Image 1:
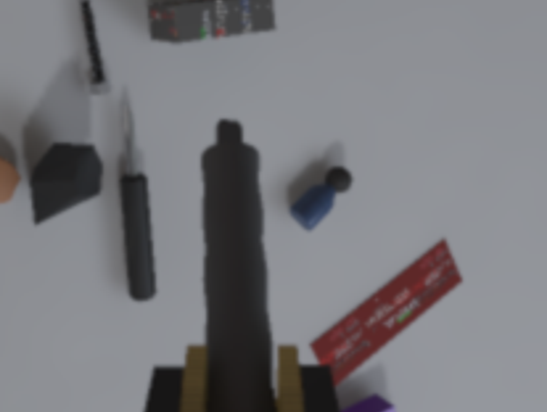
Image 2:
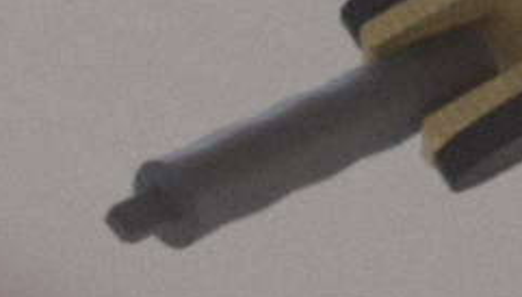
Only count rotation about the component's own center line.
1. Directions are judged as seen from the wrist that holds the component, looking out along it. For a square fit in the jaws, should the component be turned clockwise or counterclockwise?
counterclockwise

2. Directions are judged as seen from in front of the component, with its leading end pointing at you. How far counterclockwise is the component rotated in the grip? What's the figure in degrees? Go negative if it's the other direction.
12
